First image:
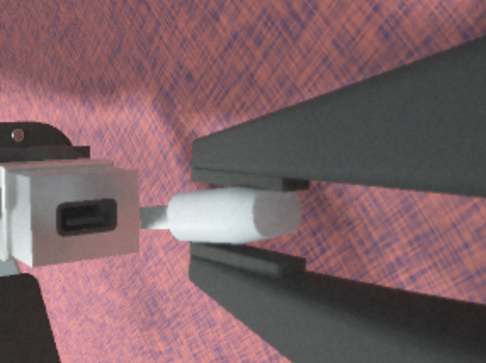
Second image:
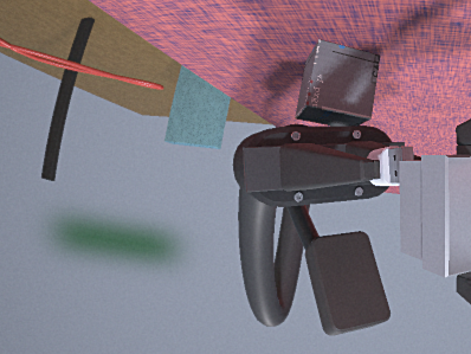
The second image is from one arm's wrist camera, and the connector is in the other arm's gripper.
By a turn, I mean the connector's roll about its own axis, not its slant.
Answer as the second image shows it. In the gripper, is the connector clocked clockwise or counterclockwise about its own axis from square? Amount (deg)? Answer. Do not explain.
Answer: 0°
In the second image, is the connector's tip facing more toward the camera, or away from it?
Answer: Toward
